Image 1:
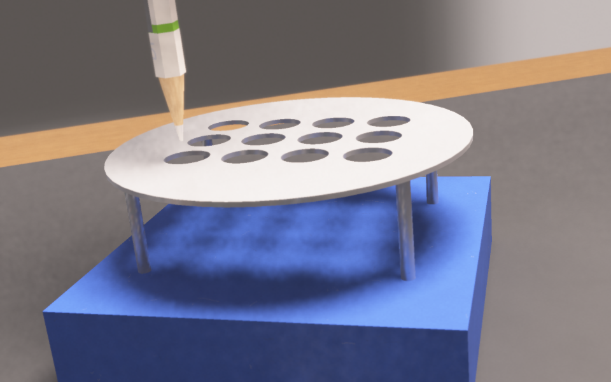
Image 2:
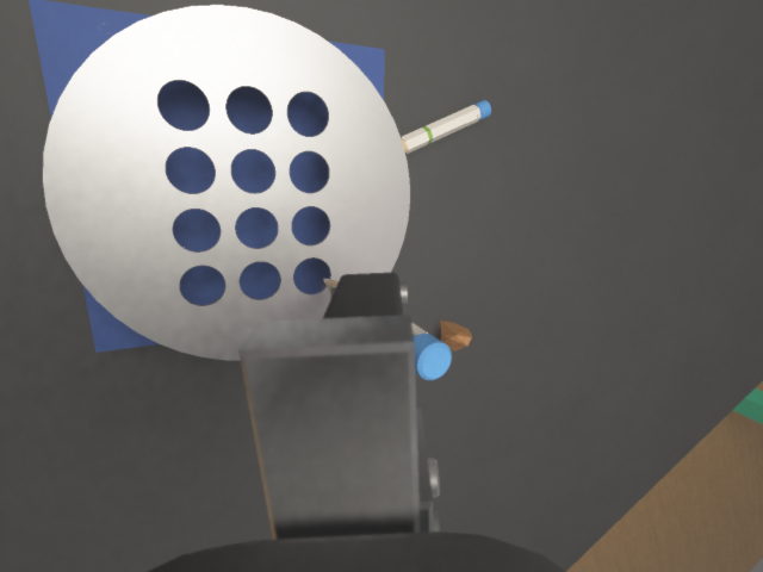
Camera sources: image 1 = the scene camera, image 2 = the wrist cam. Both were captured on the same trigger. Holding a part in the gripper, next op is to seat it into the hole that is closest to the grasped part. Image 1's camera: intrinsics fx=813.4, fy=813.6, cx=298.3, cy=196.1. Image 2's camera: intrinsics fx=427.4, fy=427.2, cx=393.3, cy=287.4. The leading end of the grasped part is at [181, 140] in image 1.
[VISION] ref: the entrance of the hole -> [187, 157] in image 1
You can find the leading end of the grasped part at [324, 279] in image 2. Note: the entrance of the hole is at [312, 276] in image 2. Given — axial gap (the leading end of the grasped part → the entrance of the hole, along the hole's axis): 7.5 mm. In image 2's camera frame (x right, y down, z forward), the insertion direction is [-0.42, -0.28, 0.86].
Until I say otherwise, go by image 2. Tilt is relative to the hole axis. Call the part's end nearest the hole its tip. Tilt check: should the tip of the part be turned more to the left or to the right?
right
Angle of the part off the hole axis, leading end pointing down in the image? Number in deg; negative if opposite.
0.6
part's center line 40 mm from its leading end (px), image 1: [164, 32]
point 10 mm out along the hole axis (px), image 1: [183, 131]
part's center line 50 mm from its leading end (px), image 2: [371, 314]
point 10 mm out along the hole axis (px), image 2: [318, 282]
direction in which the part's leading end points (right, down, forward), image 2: [-0.47, -0.26, 0.85]
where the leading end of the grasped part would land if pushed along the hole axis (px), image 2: [319, 275]
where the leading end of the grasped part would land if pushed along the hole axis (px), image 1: [184, 159]
